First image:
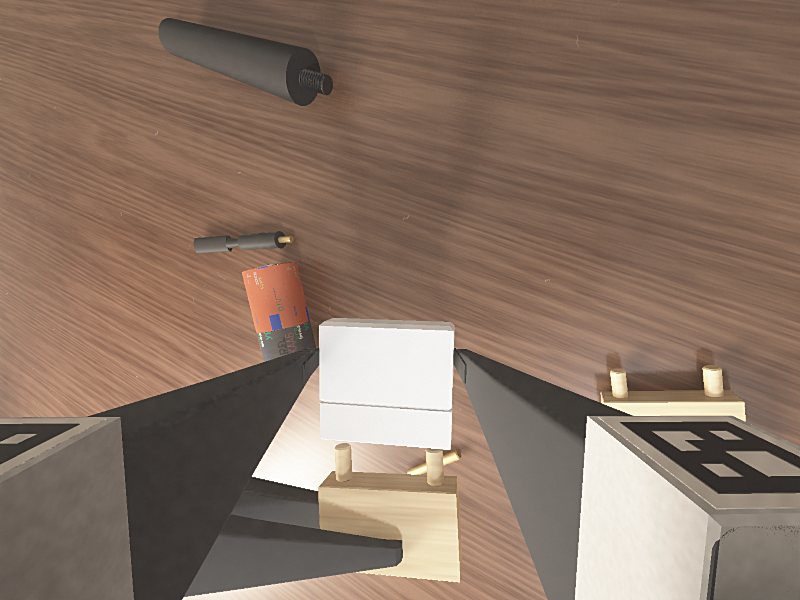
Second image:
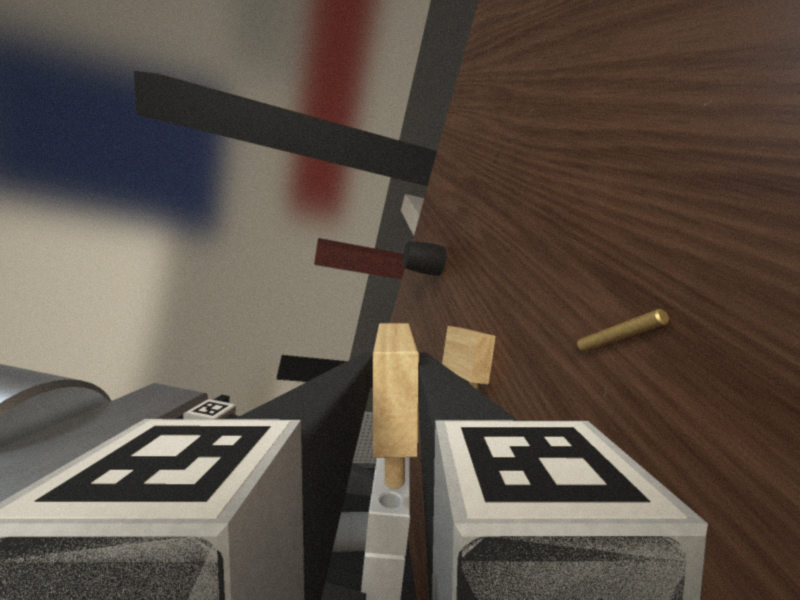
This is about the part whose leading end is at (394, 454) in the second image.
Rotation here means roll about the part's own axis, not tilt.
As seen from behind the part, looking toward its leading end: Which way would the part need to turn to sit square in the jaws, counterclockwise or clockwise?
clockwise
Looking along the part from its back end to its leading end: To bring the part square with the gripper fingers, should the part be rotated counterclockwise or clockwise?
clockwise
